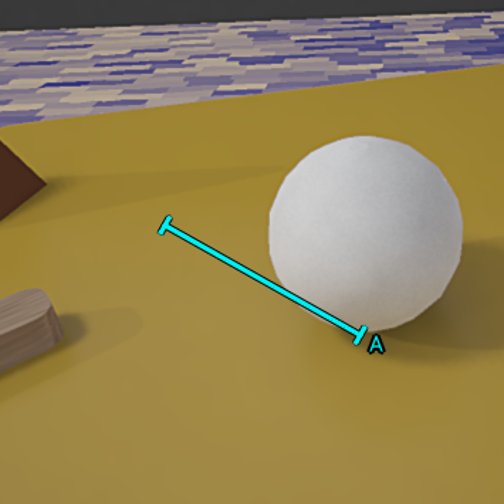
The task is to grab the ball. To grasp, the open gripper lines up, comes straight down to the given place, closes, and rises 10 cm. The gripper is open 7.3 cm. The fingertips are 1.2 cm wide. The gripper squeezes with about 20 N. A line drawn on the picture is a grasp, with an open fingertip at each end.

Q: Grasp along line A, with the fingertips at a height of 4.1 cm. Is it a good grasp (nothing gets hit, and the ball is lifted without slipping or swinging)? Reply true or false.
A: false
